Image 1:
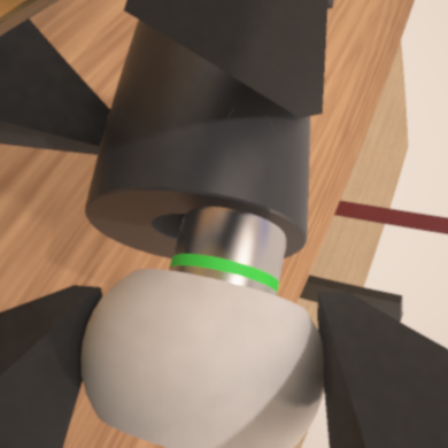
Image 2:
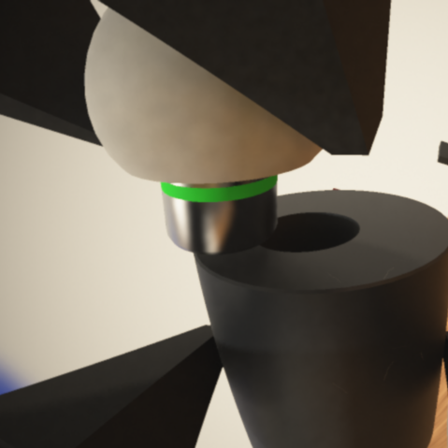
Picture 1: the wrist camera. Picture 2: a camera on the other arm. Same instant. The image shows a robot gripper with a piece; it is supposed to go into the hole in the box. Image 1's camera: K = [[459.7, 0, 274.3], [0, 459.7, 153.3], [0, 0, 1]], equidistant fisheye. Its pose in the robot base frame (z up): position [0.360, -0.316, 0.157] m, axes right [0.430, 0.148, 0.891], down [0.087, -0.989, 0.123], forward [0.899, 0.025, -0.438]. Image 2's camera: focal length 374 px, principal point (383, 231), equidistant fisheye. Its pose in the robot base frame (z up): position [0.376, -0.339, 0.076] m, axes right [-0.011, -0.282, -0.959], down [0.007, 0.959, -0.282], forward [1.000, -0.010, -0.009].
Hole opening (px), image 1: (197, 230)
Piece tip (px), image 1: (235, 227)
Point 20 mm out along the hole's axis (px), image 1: (187, 307)
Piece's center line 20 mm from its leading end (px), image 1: (215, 315)
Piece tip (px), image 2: (221, 228)
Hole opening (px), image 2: (306, 229)
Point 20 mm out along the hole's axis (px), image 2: (300, 138)
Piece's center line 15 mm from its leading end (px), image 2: (218, 157)
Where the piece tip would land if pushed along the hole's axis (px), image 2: (224, 243)
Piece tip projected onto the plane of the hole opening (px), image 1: (236, 213)
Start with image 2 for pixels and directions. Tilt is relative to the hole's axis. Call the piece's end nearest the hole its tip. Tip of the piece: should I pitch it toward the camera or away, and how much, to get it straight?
Toward, 5.3°
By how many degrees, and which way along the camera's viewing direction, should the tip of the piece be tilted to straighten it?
5.3° toward the camera
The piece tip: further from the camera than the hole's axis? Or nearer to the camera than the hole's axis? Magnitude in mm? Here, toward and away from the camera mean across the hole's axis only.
Nearer, 2.1 mm
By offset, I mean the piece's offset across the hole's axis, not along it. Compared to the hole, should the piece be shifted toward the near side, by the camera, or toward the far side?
Toward the far side, 2.1 mm.
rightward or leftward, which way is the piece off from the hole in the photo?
leftward
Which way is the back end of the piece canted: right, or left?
It's canted right.
